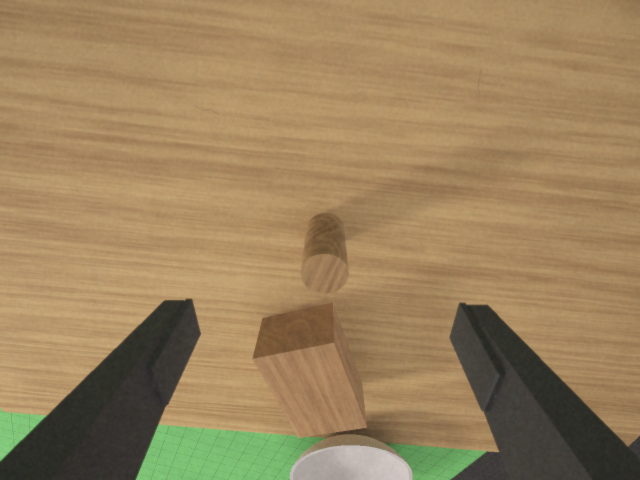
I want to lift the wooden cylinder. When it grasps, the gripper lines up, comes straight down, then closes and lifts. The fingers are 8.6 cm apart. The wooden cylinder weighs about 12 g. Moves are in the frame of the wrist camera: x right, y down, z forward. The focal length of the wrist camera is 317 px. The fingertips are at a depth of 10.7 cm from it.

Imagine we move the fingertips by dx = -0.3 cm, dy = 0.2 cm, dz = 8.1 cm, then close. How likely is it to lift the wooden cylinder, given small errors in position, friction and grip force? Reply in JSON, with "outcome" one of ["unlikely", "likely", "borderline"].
{"outcome": "unlikely"}
